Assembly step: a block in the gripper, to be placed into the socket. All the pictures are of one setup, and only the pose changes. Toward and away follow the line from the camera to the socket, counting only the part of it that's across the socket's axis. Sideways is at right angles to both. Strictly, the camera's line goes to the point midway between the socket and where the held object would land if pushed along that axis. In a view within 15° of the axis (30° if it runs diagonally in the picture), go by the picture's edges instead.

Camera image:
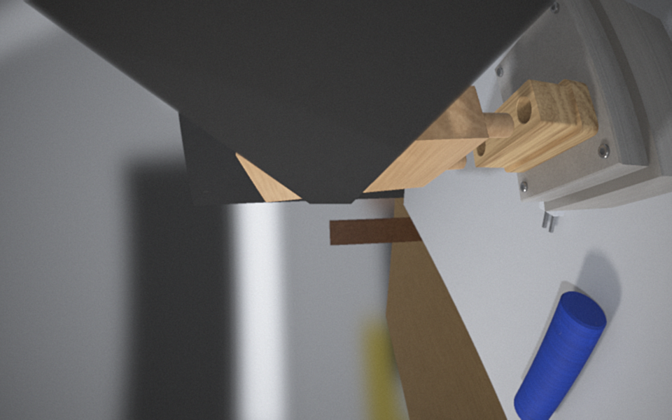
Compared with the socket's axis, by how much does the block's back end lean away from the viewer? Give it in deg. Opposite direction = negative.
-4

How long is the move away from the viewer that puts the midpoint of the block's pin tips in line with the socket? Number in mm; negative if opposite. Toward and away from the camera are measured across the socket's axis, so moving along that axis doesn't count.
2

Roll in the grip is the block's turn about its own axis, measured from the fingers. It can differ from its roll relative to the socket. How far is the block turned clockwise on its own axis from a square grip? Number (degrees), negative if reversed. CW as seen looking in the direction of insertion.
10

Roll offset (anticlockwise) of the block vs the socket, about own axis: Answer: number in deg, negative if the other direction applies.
0
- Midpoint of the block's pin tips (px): [482, 144]

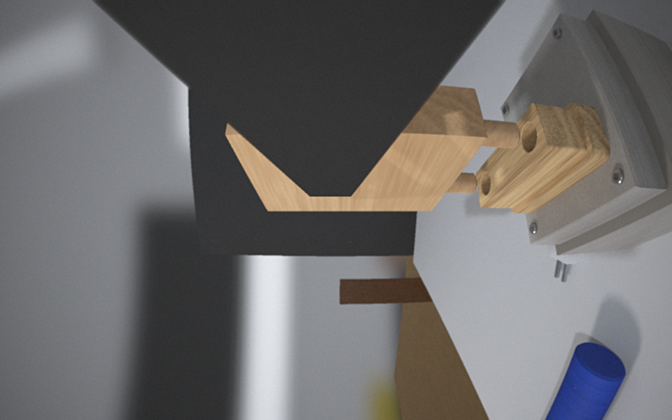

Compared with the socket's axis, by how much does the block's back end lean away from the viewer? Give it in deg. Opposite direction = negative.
0

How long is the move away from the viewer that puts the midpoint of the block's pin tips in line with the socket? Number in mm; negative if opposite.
0

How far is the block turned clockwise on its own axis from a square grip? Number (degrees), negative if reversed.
0

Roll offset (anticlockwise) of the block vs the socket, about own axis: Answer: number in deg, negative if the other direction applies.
0
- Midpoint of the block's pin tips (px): [491, 162]

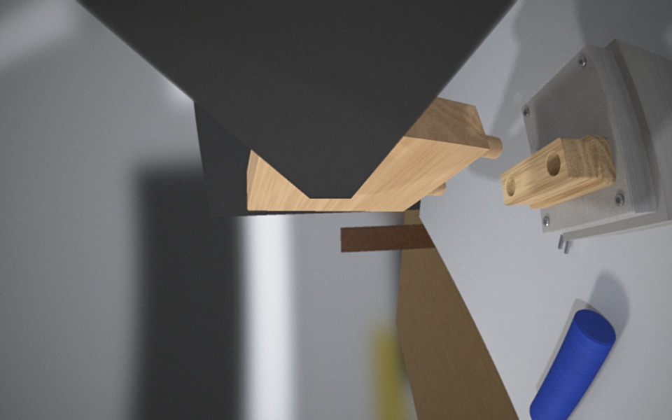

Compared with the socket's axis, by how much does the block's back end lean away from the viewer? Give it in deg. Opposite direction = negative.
-19

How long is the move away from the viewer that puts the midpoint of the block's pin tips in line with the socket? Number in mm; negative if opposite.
-1

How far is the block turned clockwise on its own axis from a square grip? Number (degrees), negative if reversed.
-1

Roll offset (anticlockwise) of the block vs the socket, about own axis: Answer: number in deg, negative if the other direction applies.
9
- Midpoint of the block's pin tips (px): [466, 168]

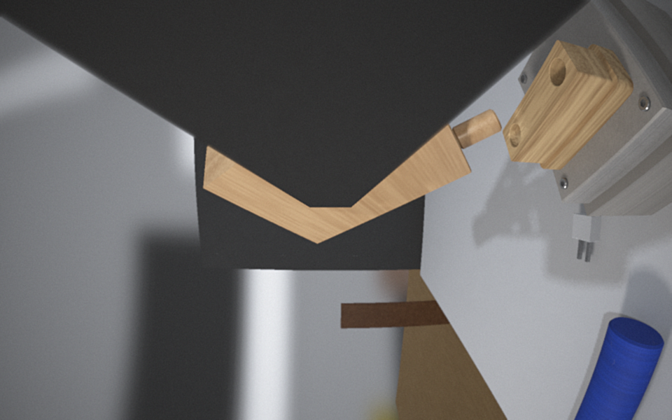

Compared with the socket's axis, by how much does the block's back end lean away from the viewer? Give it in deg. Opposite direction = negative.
15

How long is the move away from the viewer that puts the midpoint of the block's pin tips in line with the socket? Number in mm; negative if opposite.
15

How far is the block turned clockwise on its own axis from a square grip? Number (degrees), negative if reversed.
-5

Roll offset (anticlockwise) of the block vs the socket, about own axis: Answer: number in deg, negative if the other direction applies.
4
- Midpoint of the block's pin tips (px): [486, 83]

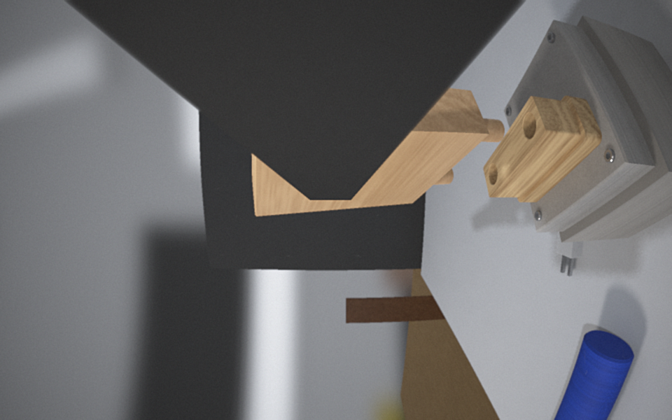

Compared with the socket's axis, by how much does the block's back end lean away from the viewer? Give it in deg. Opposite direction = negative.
-16

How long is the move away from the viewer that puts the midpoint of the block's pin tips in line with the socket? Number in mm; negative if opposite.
-2

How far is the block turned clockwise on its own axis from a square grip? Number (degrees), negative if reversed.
-1

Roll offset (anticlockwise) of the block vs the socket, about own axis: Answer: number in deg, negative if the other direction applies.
-4
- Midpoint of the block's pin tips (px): [471, 154]

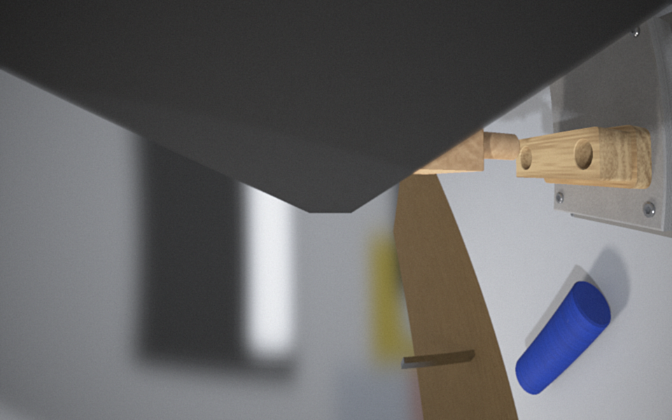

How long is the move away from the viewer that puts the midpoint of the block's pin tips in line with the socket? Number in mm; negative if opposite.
-7

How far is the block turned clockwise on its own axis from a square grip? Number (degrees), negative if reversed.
25

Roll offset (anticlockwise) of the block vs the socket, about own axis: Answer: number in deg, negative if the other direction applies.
1
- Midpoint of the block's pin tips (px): [489, 151]

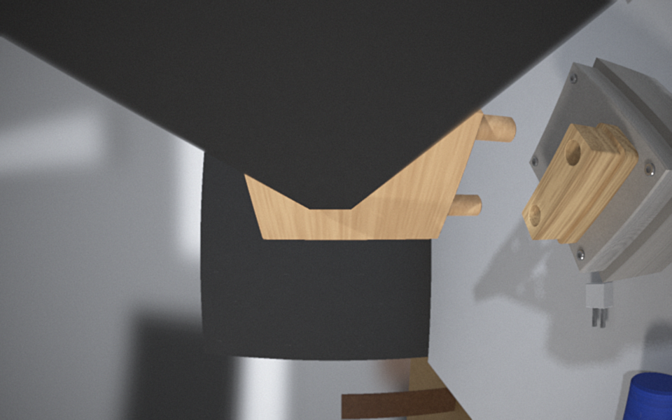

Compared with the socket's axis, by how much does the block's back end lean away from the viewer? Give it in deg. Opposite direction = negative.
0

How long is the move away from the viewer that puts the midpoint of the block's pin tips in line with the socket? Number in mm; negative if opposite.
5

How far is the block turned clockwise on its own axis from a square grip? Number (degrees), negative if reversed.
-20

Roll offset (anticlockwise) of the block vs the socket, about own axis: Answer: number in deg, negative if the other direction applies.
0
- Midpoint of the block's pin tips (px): [493, 171]

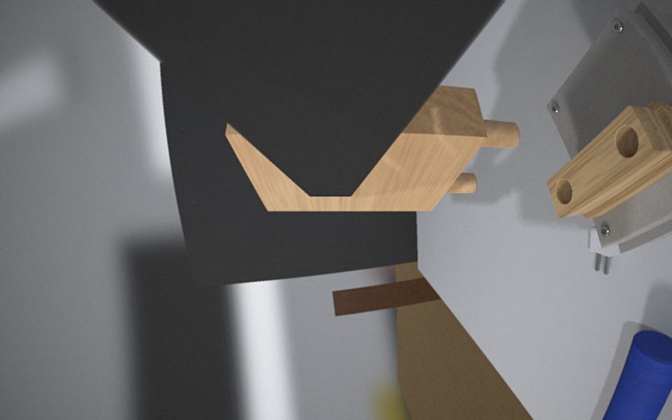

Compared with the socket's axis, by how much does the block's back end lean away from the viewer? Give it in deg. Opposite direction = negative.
4

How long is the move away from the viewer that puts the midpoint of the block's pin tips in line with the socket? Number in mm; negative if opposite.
-20

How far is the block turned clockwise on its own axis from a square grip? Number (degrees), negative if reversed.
0

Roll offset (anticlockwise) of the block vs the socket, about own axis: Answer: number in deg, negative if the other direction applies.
-2
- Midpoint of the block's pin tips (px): [491, 162]
